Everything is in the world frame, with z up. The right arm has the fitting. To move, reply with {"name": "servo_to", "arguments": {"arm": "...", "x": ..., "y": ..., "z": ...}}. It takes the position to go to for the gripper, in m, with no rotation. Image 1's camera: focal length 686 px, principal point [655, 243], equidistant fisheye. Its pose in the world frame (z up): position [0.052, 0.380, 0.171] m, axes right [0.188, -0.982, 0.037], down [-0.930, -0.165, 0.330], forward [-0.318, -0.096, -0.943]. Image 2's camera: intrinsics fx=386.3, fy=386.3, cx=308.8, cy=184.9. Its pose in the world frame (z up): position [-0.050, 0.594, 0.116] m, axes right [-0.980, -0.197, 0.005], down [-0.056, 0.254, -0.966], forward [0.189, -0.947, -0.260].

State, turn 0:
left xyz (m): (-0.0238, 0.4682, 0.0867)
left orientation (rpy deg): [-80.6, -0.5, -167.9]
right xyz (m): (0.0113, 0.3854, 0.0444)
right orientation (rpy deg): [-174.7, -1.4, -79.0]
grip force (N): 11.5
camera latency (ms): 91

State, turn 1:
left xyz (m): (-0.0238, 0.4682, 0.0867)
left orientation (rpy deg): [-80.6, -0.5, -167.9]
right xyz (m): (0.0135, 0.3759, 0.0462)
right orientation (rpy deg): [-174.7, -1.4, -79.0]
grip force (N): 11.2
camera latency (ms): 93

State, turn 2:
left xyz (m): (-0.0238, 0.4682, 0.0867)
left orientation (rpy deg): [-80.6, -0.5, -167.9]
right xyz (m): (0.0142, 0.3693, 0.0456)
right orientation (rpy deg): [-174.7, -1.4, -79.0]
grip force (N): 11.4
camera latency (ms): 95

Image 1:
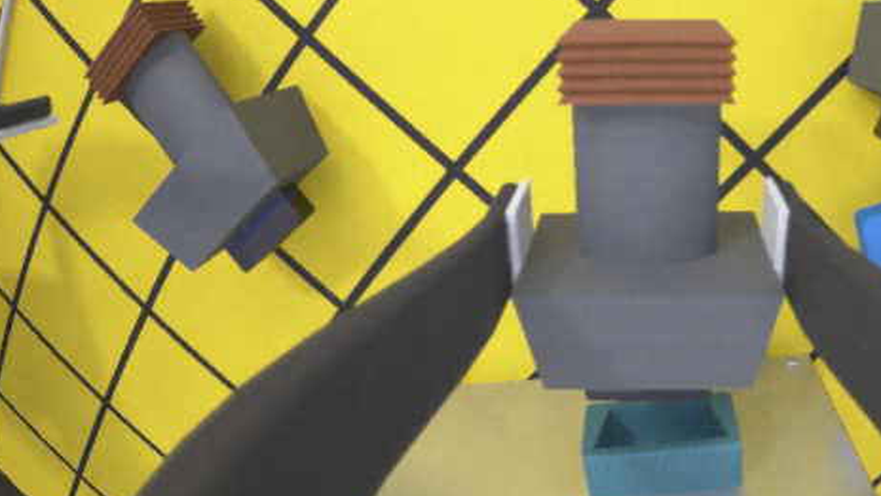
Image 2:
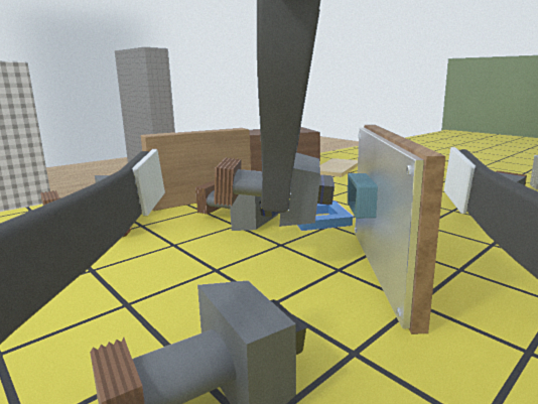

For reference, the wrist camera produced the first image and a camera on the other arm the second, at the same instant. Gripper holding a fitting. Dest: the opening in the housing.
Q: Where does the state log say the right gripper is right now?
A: (0.0142, 0.3693, 0.0456)

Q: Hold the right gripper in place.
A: {"name": "servo_to", "arguments": {"arm": "right", "x": 0.0142, "y": 0.3693, "z": 0.0456}}
